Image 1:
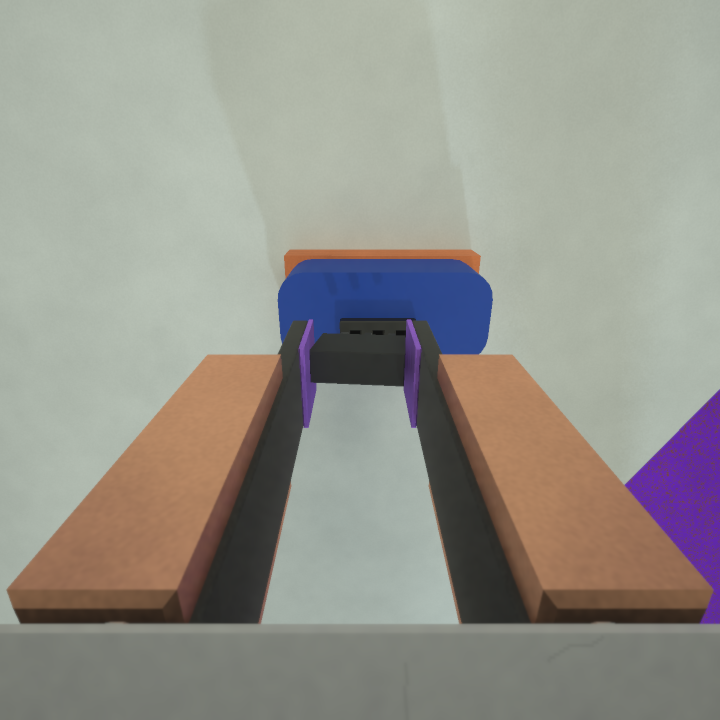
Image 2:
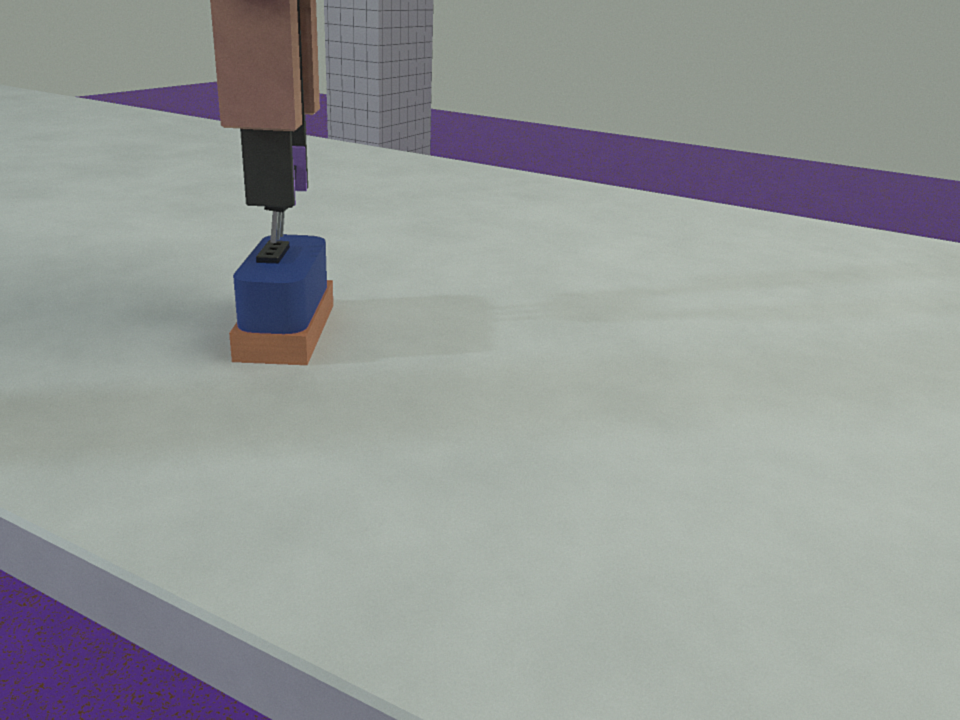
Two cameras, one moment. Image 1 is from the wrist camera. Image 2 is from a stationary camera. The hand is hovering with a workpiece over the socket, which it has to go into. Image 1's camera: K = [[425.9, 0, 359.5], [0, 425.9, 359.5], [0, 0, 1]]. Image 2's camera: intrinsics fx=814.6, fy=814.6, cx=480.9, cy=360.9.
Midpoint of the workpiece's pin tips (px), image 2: (276, 239)
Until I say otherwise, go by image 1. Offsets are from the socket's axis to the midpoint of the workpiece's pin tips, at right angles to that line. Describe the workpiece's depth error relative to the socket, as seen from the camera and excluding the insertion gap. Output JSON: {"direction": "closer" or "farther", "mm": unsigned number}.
{"direction": "closer", "mm": 1.6}
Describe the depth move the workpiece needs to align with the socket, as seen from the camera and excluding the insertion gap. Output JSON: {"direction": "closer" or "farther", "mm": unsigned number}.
{"direction": "farther", "mm": 1.6}
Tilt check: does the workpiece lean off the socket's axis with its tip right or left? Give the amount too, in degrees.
Right, 5°
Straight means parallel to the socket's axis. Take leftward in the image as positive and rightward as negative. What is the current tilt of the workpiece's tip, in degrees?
-5°
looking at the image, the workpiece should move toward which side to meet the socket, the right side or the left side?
the right side
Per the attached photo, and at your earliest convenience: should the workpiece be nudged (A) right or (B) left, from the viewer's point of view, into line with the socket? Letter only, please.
A
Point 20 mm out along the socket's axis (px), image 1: (380, 358)
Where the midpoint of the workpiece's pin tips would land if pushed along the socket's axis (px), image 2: (277, 246)
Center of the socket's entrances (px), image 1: (378, 335)
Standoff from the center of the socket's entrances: 3.7 mm
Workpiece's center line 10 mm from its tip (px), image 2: (278, 219)
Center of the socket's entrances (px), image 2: (273, 248)
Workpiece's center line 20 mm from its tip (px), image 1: (362, 352)
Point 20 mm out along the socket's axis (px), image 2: (270, 208)
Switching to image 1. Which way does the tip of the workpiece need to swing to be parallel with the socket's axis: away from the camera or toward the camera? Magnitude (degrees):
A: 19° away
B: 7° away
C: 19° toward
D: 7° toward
D
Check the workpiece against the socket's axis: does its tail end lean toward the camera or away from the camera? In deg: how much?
Toward, 7°
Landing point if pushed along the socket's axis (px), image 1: (368, 332)
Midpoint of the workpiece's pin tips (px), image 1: (368, 336)
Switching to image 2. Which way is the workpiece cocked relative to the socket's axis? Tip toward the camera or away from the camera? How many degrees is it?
Toward, 5°
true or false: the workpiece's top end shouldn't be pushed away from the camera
true
